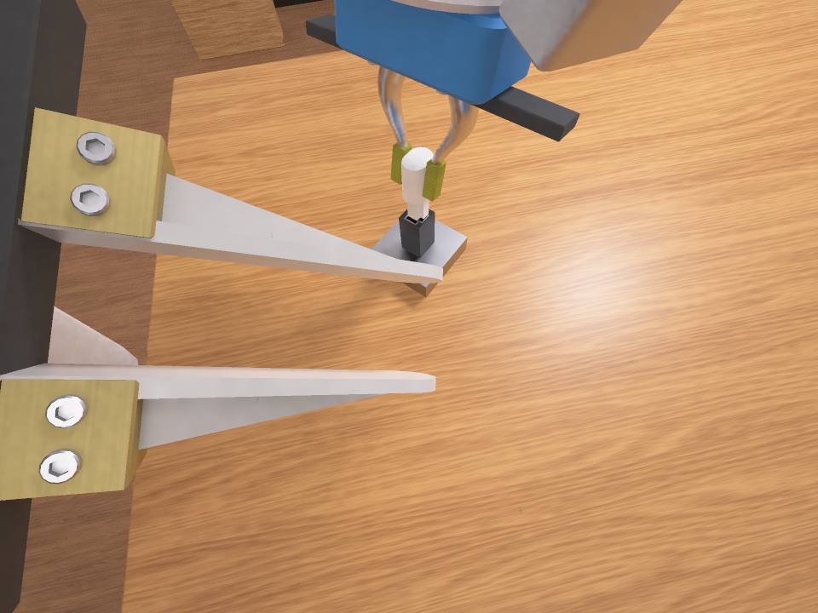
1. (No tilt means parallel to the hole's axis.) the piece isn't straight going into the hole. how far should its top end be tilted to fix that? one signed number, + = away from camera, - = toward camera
-2°

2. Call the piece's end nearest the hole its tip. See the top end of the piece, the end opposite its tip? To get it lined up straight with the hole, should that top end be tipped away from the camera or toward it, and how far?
Toward the camera, 2 degrees.

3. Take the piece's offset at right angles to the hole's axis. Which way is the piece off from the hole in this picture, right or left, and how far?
Right, 1 mm

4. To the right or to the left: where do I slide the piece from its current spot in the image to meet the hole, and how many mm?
To the left, 1 mm

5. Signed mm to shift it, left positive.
1 mm

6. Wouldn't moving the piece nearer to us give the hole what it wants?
No

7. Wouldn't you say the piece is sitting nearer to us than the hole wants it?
Yes
